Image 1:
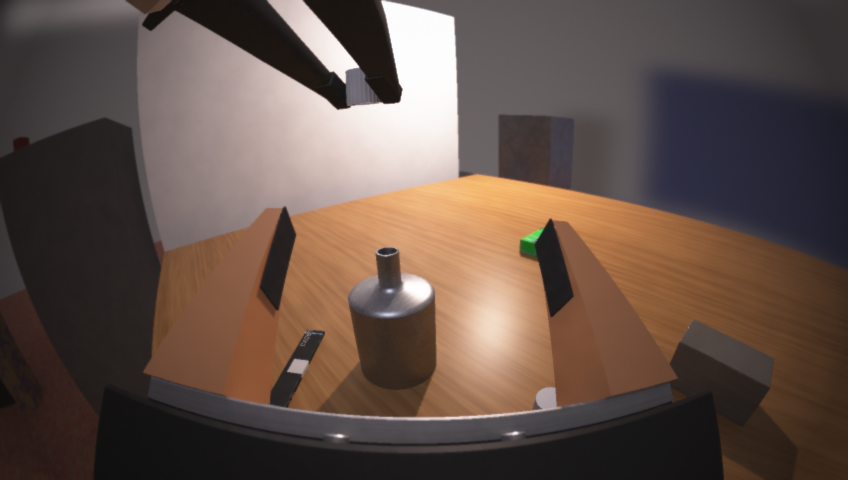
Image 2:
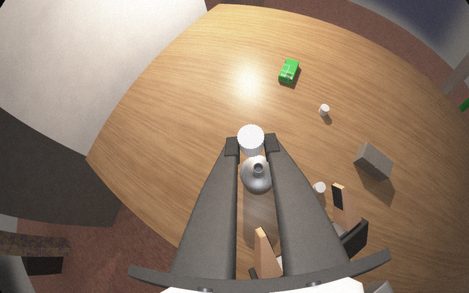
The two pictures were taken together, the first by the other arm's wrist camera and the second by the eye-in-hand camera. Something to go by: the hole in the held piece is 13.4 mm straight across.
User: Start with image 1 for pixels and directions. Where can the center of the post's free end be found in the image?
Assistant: x=387, y=251

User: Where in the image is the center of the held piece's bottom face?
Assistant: x=365, y=104

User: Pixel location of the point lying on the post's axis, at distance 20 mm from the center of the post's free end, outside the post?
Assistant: x=384, y=215

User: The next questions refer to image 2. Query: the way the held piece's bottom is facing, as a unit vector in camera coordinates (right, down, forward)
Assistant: [0.13, 0.35, 0.93]

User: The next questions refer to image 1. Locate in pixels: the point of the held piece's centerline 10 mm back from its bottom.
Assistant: x=364, y=84

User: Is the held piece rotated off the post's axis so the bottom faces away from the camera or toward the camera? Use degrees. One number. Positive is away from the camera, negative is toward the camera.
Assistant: 0

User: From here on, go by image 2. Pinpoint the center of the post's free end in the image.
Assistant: x=258, y=167

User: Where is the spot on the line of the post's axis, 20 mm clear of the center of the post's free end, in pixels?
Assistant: x=258, y=163

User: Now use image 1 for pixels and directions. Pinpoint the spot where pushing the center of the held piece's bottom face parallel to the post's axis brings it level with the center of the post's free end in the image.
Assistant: x=376, y=251

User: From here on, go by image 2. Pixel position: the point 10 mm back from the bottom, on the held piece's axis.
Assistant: x=251, y=140

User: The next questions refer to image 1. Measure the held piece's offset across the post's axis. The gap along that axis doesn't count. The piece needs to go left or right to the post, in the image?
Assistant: Right

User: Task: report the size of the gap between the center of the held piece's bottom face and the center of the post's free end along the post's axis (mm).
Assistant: 77 mm

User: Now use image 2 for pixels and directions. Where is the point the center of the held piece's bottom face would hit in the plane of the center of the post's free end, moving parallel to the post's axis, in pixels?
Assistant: x=254, y=170

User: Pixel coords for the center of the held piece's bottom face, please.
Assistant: x=251, y=145
